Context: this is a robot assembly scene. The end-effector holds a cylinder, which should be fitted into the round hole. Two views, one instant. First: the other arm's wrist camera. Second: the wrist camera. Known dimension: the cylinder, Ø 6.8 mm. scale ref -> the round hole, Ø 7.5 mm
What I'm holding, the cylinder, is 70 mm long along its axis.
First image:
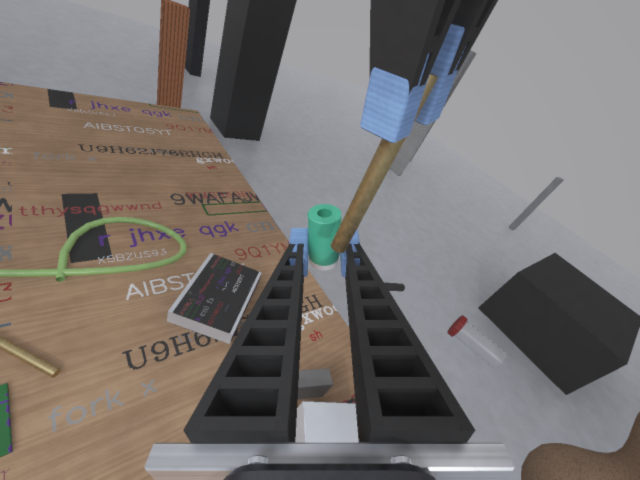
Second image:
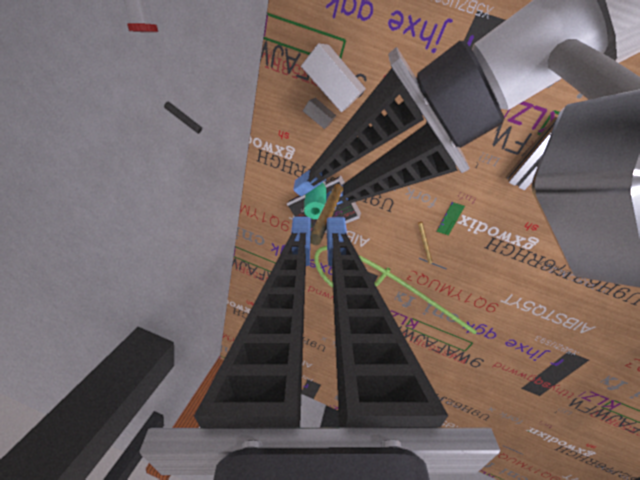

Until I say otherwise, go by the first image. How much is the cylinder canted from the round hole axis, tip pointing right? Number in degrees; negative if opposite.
-19

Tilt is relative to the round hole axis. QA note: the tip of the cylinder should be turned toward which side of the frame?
Right

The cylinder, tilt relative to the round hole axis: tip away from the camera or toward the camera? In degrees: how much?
Toward, 1°

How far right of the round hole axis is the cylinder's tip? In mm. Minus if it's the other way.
6.6

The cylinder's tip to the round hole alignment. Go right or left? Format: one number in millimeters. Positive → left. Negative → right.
6.6

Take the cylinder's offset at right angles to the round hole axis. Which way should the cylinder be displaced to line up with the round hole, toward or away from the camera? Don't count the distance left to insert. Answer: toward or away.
away

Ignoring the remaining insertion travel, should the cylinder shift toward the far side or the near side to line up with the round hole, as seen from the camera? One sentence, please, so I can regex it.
It should shift toward the far side.
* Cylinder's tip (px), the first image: [338, 247]
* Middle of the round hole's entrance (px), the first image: [324, 213]
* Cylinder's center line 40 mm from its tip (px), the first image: [380, 164]
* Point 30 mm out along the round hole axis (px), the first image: [325, 155]
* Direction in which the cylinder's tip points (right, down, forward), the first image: [-0.32, 0.72, 0.61]
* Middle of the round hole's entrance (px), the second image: [315, 211]
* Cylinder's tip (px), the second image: [338, 188]
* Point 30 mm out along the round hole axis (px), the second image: [314, 239]
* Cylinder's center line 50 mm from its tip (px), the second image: [323, 221]
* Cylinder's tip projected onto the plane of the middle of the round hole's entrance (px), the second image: [337, 187]
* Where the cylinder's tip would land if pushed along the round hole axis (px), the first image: [338, 249]

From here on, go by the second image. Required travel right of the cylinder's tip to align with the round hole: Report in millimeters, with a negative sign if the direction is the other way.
-16.9
